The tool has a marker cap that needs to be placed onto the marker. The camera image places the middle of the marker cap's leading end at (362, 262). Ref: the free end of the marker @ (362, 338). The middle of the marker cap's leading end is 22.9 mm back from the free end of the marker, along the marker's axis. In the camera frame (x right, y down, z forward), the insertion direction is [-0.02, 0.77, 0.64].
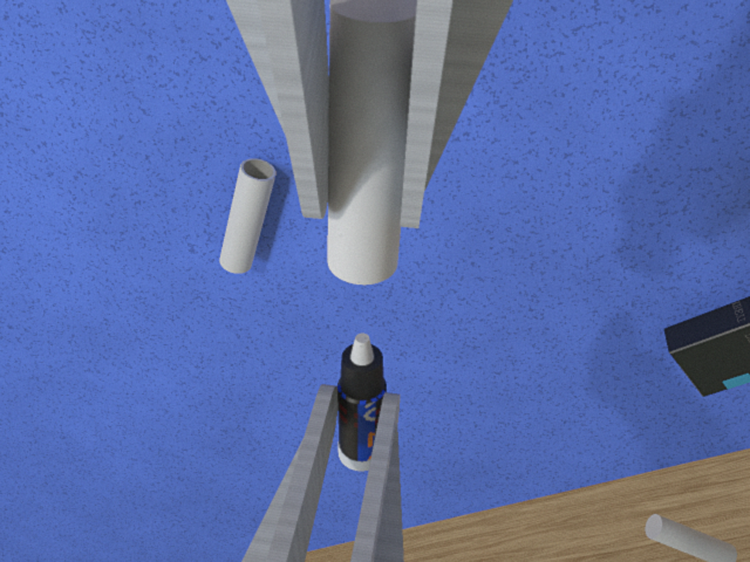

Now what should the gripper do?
It's lined up and straight, so slide it straight on.
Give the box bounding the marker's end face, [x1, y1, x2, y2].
[355, 333, 369, 342]
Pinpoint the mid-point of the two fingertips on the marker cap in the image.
(365, 200)
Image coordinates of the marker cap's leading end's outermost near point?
(362, 285)
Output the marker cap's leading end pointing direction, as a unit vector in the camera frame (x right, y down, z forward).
[-0.05, 0.75, 0.66]
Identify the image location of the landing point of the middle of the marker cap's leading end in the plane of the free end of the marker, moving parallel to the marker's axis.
(362, 337)
